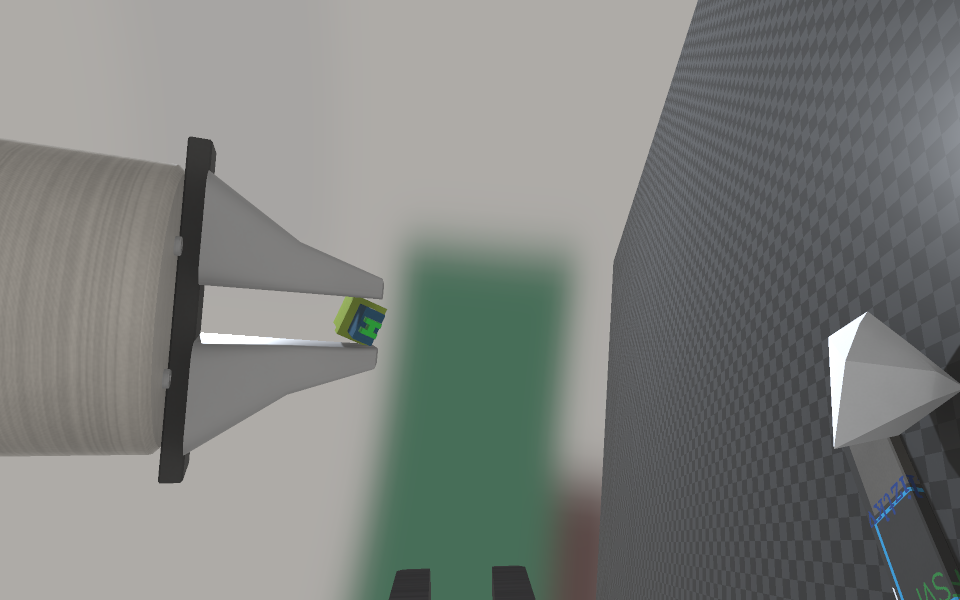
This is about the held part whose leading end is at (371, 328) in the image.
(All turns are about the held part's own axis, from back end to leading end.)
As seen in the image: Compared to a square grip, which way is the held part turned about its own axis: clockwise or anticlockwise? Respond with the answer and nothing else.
clockwise
